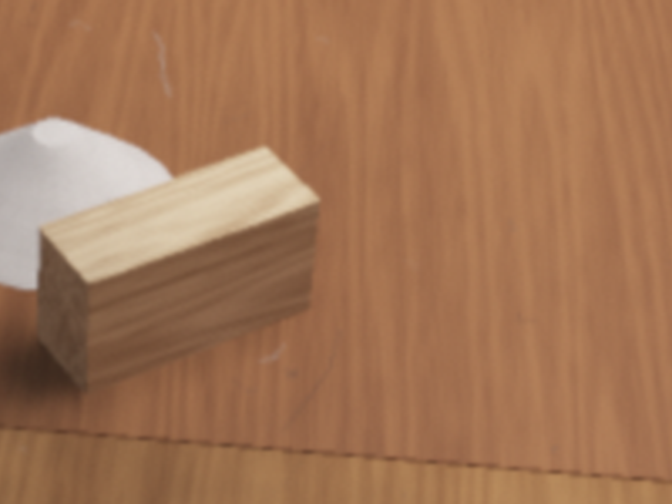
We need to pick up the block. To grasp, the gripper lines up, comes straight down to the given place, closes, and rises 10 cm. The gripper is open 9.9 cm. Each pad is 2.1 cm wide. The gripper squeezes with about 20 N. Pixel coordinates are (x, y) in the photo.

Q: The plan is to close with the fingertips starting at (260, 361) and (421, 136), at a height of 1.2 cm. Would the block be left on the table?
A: Yes.
